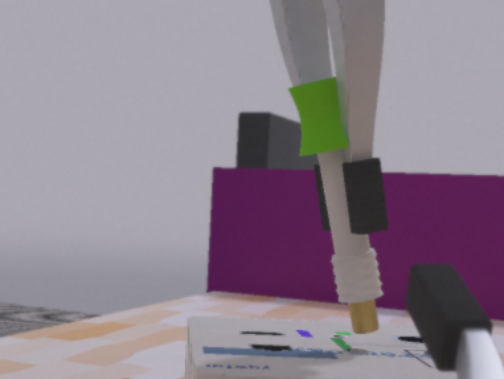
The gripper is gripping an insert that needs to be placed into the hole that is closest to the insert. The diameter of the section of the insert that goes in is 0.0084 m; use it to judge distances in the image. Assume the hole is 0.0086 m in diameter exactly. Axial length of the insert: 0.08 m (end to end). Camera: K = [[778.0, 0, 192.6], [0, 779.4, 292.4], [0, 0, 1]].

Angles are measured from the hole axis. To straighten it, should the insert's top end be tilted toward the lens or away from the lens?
Away from the lens, 7 degrees.
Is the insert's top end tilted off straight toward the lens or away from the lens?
Toward the lens, 7 degrees.
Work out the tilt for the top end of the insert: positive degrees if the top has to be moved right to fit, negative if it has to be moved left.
+13°
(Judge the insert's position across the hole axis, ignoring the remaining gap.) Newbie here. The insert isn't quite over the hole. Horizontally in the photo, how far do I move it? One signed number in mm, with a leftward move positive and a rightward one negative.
+2.7 mm
